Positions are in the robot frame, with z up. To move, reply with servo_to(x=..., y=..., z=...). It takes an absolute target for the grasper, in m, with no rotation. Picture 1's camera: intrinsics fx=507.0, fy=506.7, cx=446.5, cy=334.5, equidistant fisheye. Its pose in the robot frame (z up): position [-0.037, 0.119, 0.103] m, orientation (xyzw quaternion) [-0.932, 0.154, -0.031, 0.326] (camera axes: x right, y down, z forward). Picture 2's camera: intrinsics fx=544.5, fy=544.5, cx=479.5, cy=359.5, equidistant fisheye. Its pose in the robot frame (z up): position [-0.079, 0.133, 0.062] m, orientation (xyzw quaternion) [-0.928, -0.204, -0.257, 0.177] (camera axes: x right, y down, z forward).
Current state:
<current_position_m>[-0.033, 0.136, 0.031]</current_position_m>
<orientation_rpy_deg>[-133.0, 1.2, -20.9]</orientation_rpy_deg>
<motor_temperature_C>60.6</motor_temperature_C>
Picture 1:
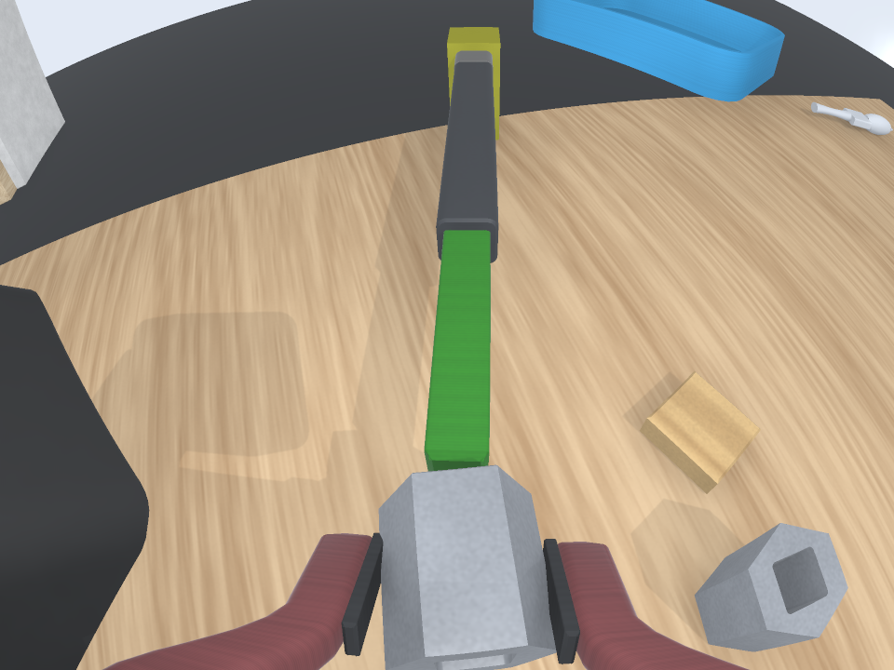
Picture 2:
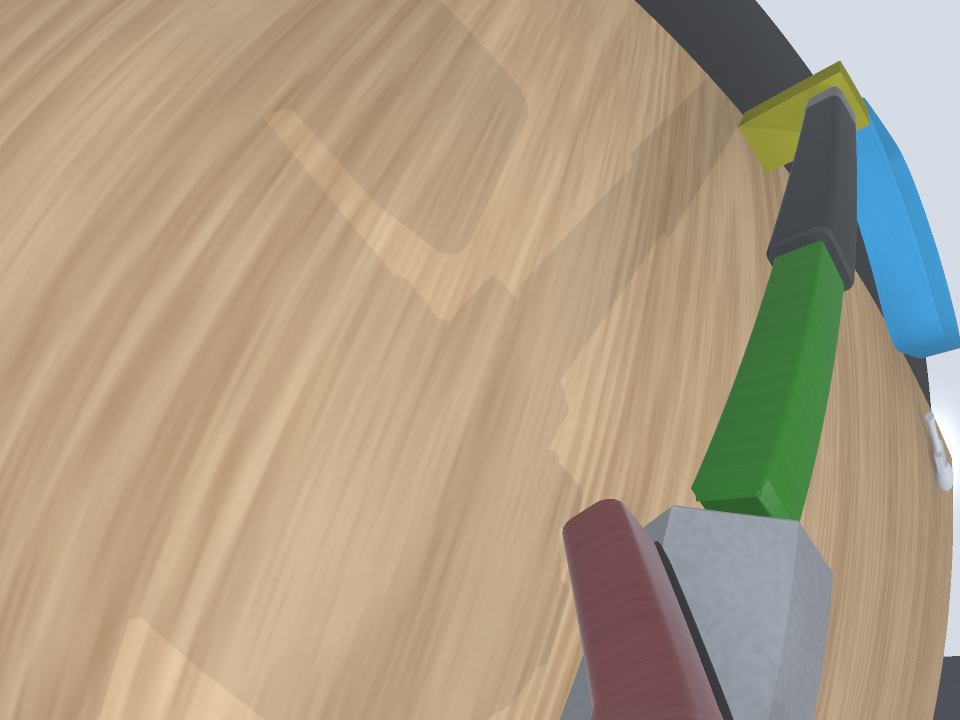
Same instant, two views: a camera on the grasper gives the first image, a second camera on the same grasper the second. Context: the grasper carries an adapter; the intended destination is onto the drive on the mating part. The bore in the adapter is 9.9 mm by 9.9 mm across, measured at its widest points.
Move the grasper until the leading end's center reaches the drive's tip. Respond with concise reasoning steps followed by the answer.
Now at [-0.033, 0.136, 0.031]
Move by [0.002, 0.005, 0.000]
x: -0.033 + 0.002 = -0.031
y: 0.136 + 0.005 = 0.141
z: 0.031 + 0.000 = 0.031
Answer: servo_to(x=-0.031, y=0.141, z=0.031)
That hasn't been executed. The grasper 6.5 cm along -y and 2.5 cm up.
servo_to(x=-0.033, y=0.071, z=0.056)
